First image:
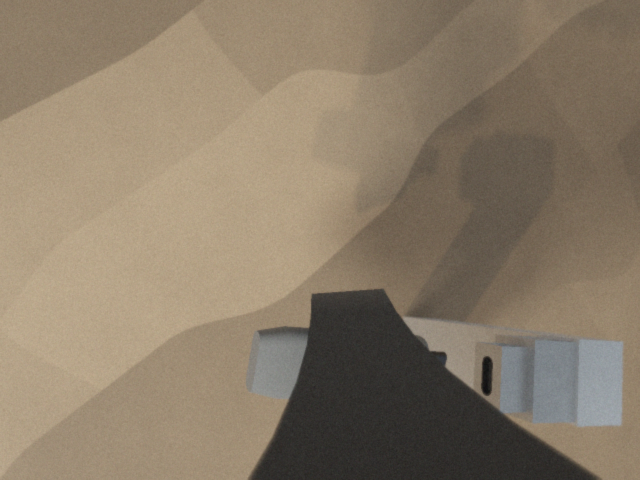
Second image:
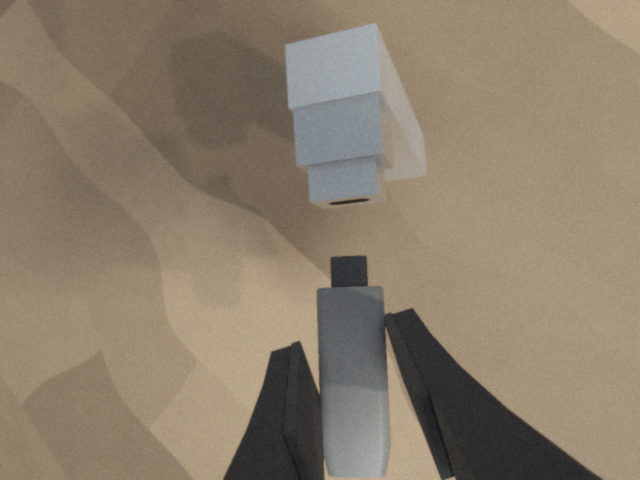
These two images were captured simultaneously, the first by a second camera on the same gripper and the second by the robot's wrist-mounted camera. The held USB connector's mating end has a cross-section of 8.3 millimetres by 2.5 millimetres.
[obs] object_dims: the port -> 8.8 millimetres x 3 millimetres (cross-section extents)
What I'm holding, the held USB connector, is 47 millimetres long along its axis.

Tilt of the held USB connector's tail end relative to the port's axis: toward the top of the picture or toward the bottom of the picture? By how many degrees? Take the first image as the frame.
up, 0.8 degrees

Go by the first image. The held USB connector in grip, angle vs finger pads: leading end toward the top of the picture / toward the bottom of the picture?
down

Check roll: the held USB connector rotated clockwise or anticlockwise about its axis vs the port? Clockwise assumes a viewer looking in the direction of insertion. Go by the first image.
clockwise

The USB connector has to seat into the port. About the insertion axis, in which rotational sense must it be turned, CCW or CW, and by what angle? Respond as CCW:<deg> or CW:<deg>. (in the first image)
CCW:13.4

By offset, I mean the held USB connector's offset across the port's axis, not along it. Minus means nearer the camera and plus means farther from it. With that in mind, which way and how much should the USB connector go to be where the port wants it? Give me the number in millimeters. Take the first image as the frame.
-1 mm

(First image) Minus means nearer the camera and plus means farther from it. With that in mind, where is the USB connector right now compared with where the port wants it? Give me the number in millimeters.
+1 mm

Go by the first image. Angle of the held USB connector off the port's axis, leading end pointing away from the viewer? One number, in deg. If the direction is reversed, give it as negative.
+1.9

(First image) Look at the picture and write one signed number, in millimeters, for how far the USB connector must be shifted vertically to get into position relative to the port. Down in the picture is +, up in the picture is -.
+1 mm
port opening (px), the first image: (487, 375)
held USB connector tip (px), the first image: (441, 368)
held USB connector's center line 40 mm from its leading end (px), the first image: (284, 362)
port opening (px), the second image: (348, 201)
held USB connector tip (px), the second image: (348, 256)
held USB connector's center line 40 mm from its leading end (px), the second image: (355, 440)
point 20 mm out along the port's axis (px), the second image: (354, 290)
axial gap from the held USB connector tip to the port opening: 12 mm
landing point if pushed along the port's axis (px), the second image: (344, 203)
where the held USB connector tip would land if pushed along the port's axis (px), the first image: (483, 369)

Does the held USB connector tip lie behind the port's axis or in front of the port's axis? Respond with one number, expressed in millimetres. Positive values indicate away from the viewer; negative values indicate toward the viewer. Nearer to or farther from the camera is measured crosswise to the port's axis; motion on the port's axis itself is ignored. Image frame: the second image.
+2
